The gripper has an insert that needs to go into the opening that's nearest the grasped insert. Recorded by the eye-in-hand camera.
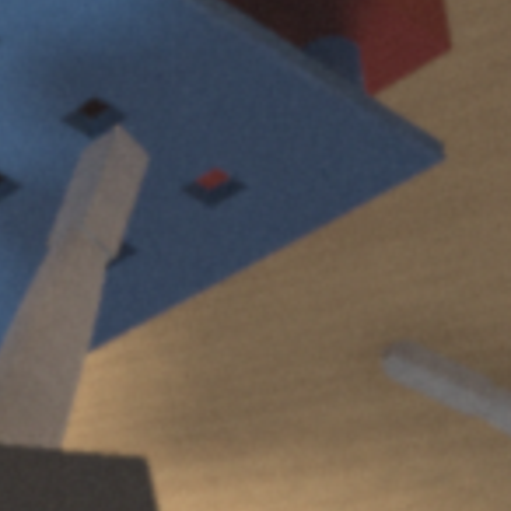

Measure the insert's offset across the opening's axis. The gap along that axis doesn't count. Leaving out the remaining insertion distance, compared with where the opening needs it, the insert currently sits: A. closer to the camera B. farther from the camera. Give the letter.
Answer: A
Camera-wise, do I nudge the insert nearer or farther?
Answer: farther
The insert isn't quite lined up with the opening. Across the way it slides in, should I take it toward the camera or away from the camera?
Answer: away
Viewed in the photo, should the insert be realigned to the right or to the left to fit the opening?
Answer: Left
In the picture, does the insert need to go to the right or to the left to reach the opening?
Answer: It needs to go to the left.
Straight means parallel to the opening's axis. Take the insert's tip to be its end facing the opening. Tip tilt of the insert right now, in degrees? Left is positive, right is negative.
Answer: -12°
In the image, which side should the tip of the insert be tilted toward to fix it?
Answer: Left
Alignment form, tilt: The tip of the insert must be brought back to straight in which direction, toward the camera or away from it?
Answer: The tip must be brought back 18° toward the camera.
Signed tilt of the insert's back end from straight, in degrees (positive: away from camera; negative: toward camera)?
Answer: -18°
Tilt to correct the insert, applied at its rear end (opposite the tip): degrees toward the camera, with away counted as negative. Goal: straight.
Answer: -18°
